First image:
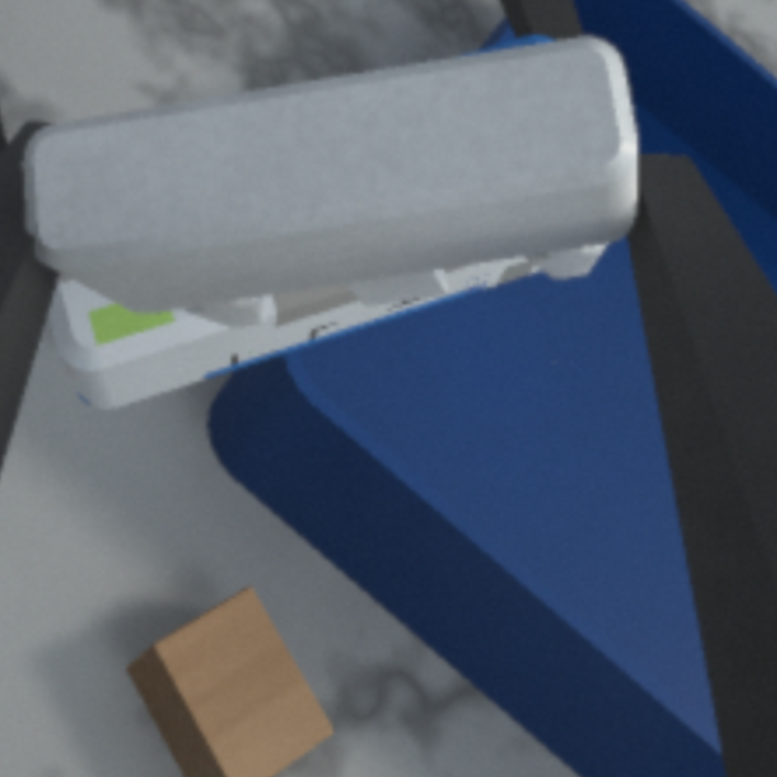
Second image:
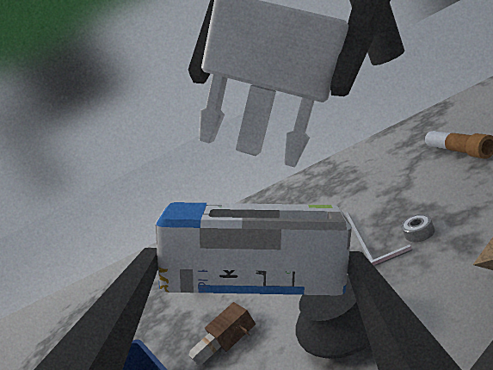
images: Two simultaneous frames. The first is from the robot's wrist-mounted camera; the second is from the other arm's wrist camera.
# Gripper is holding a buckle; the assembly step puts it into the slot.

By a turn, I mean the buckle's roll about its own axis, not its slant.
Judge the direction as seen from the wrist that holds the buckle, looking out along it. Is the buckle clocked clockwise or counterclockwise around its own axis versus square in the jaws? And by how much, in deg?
10 deg counterclockwise

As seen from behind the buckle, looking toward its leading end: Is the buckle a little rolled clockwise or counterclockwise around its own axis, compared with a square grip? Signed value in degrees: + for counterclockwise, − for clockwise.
10

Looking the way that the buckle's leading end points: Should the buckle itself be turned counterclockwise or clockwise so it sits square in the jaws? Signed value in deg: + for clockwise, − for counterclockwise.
10
